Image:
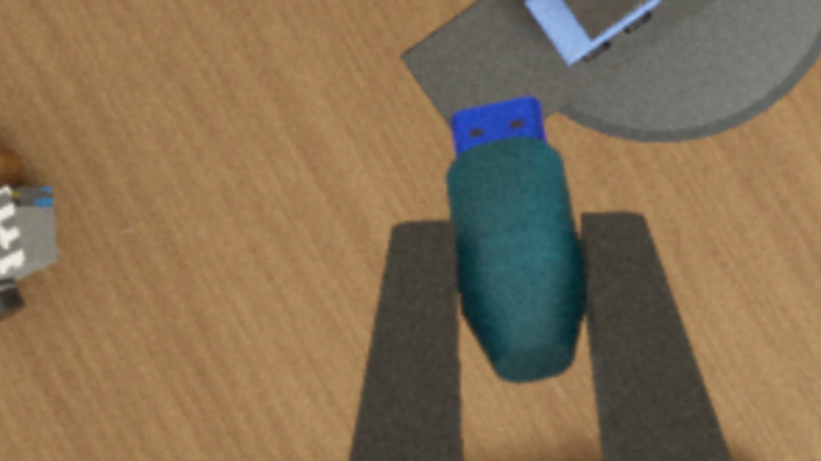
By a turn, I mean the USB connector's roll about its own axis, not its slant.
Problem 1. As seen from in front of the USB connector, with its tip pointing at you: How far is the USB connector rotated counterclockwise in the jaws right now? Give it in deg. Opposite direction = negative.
-10
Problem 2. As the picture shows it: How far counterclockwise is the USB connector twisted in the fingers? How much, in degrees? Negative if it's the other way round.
10
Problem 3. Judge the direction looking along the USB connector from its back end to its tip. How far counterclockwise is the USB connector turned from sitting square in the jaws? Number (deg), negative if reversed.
10
